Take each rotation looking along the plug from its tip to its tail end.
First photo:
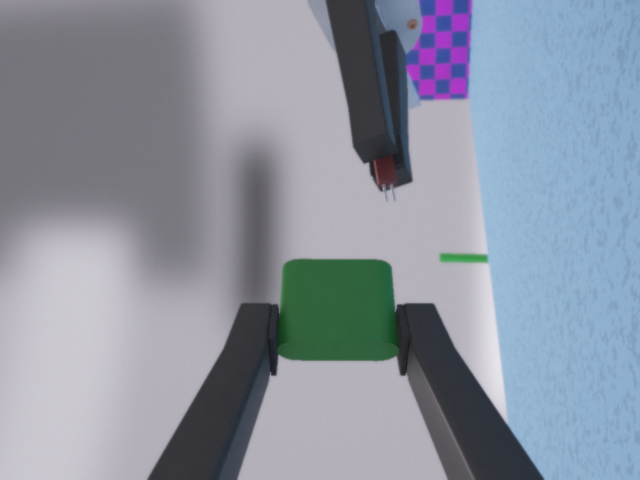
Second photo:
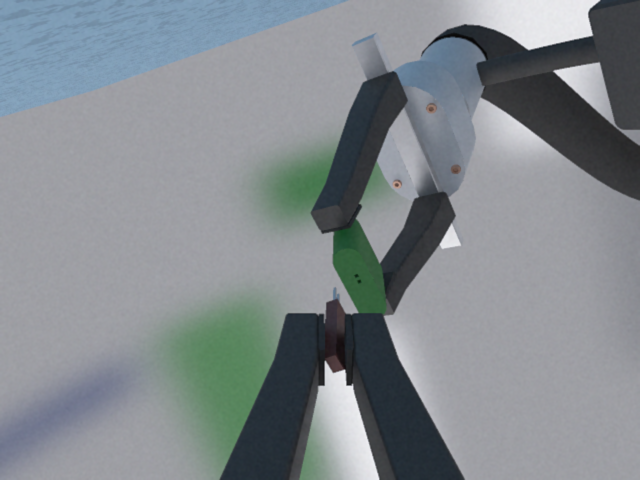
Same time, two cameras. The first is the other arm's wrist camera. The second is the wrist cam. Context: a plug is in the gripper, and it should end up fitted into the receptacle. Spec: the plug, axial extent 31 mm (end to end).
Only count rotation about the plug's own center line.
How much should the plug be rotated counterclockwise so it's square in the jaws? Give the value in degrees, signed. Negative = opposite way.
+25
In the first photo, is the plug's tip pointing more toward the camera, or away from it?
Toward
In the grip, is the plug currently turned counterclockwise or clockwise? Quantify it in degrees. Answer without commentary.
25° clockwise
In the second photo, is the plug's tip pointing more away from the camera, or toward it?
Away
